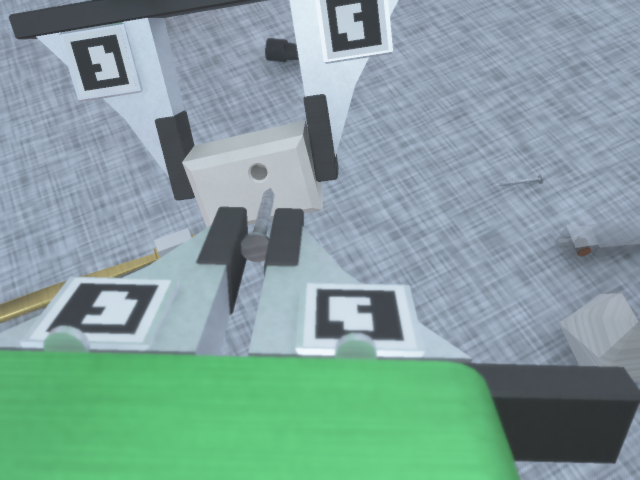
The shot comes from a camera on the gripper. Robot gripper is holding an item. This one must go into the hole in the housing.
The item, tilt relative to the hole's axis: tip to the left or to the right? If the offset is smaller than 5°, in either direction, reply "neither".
neither
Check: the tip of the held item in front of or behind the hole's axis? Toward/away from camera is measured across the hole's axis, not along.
In front
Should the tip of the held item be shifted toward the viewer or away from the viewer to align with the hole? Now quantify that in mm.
Away, 1.7 mm
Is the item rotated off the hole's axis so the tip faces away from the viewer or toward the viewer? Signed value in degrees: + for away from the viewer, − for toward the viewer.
0
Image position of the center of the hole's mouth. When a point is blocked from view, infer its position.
(258, 173)
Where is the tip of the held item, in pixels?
(270, 188)
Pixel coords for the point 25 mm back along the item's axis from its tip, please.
(258, 237)
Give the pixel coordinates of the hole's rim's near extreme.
(260, 165)
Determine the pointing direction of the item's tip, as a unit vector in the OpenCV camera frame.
[0.01, -0.47, 0.88]
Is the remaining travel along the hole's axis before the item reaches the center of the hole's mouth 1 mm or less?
No
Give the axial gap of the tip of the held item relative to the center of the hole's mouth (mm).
11.3 mm
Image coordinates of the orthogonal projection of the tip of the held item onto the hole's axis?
(252, 190)
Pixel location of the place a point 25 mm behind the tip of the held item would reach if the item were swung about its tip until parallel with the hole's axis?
(257, 236)
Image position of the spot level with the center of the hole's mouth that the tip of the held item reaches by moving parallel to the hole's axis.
(274, 171)
